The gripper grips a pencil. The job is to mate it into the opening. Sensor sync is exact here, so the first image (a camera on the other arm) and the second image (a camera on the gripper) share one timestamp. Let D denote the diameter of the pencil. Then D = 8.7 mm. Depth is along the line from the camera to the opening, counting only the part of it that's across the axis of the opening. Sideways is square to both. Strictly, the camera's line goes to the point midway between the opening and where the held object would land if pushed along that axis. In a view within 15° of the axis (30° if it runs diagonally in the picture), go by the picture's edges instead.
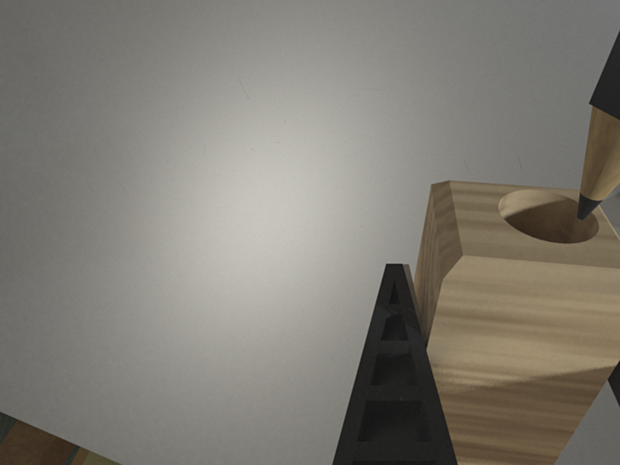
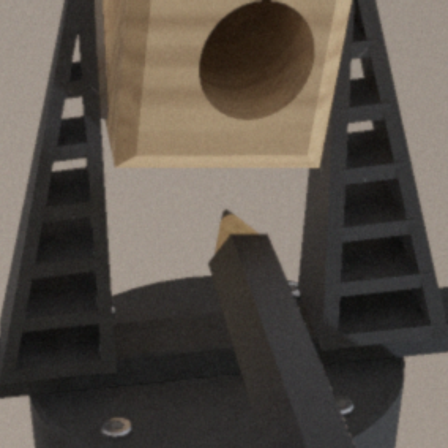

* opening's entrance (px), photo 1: [547, 214]
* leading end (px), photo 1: [580, 217]
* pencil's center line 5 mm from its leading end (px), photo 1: [598, 181]
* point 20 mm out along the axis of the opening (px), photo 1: [595, 86]
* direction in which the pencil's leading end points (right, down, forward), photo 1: [-0.02, 0.76, 0.65]
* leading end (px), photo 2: [225, 212]
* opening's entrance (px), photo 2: [256, 62]
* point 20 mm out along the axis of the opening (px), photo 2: [286, 112]
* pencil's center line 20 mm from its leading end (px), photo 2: [253, 288]
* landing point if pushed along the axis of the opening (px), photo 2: [214, 183]
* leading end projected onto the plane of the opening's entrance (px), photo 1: [553, 281]

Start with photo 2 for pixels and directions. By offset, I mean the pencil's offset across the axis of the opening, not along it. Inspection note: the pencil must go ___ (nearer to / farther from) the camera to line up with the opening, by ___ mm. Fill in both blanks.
Nearer to, 12 mm

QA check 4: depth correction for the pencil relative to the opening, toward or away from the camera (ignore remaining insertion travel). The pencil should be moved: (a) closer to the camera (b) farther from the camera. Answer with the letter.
a

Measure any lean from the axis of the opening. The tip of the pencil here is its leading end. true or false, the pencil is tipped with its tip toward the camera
true

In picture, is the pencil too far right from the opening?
No

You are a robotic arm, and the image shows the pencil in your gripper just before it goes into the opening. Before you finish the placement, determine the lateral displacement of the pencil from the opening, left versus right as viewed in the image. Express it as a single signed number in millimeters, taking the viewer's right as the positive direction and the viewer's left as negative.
-11 mm
